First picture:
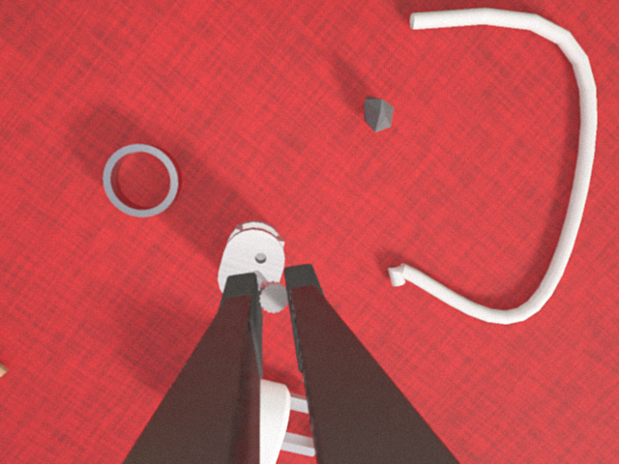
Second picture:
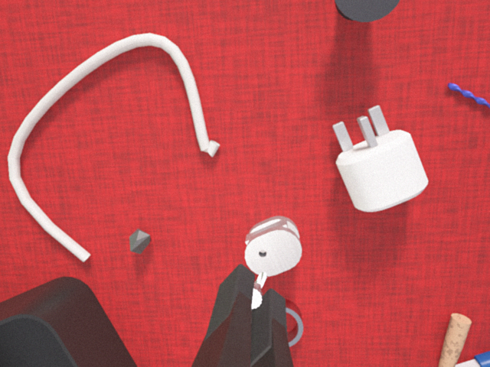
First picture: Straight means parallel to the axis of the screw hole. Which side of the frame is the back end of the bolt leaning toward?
Right

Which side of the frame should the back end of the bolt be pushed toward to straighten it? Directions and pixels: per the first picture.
Left

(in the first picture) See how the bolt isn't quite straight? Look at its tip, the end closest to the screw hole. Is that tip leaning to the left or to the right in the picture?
Left

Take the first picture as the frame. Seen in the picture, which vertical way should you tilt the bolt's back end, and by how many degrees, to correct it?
Down, 2°

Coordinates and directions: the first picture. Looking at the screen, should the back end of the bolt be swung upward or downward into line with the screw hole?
downward

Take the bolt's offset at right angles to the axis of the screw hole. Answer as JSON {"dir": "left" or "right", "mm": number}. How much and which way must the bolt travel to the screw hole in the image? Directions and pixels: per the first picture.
{"dir": "right", "mm": 2}

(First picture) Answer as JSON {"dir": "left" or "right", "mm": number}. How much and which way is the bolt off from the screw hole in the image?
{"dir": "left", "mm": 2}

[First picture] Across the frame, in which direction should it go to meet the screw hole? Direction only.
right
